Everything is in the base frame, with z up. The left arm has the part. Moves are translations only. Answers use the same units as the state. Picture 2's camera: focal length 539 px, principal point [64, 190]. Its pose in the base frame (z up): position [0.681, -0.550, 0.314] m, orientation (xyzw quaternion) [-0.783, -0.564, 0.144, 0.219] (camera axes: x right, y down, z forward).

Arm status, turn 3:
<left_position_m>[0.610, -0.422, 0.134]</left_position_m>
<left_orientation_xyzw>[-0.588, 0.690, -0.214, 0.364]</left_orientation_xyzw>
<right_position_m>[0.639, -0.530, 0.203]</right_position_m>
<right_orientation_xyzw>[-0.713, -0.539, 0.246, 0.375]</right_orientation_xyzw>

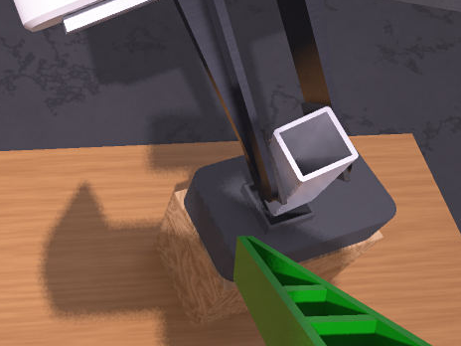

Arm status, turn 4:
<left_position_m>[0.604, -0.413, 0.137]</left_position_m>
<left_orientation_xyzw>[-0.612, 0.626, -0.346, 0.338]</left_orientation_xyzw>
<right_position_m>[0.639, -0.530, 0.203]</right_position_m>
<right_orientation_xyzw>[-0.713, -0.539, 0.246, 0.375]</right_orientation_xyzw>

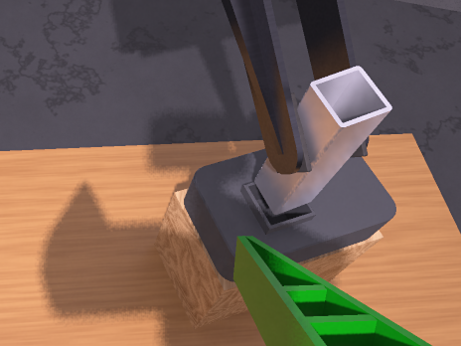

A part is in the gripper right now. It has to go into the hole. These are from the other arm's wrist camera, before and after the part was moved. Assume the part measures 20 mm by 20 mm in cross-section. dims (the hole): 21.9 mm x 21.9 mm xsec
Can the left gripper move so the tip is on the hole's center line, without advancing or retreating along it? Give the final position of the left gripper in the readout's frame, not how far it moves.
[0.606, -0.414, 0.137]
